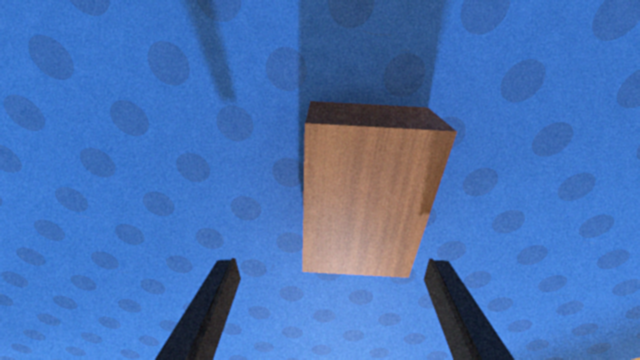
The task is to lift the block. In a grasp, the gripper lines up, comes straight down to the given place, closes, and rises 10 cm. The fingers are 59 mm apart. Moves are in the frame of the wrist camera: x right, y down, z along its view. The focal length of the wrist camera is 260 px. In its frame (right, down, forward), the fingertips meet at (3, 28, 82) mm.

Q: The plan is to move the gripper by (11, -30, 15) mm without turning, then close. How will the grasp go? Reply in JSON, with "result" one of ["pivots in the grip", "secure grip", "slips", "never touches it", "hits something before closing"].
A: {"result": "secure grip"}

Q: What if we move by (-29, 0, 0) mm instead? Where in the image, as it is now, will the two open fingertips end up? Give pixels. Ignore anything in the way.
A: (149, 268) and (333, 268)

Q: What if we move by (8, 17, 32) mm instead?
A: (278, 283) and (414, 283)

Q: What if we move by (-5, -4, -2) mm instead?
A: (220, 258) and (412, 258)

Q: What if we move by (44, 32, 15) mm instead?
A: (368, 337) and (528, 340)

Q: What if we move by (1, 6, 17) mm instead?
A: (254, 267) and (409, 268)
